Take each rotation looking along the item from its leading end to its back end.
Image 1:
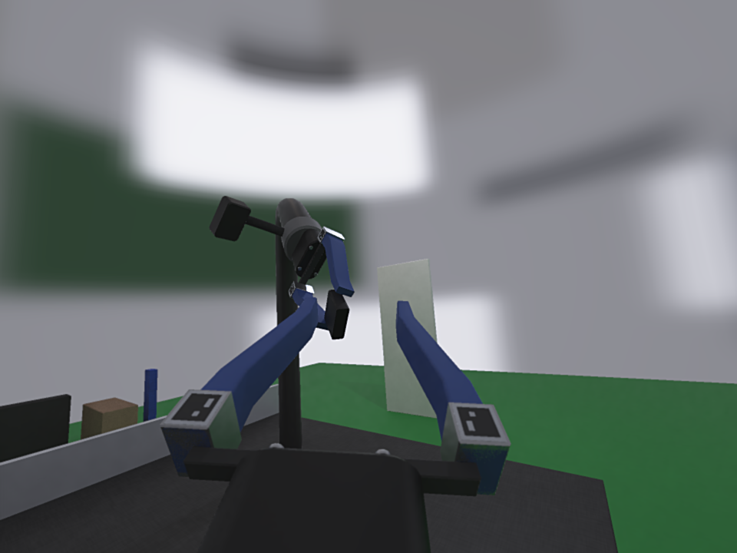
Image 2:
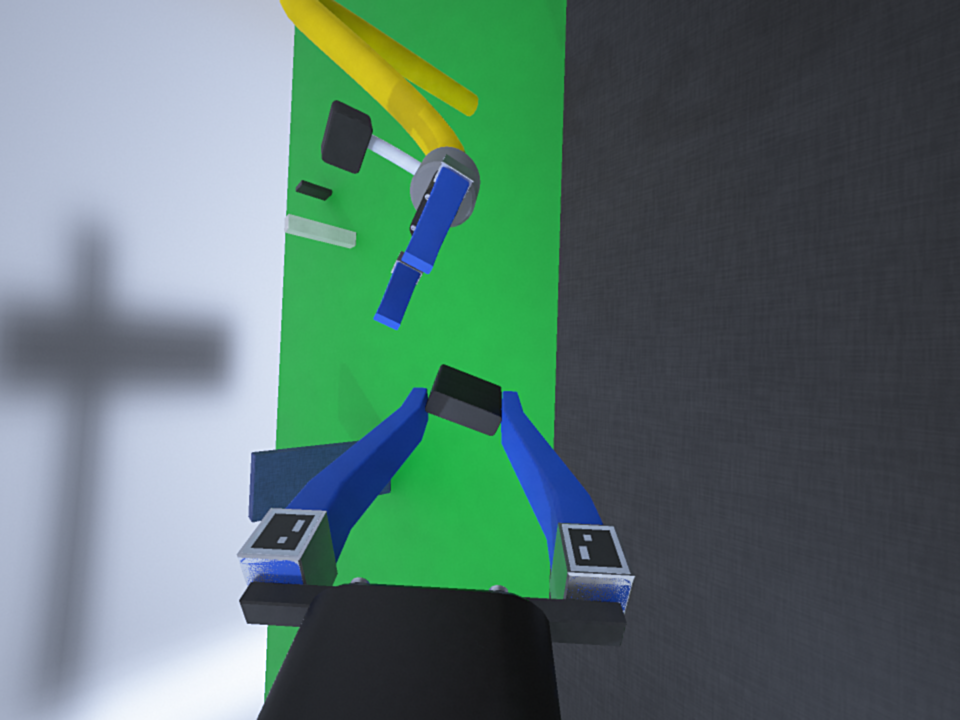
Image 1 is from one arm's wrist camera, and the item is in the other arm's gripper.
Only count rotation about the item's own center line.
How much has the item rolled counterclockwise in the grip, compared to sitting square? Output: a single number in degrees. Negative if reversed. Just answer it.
+21.2
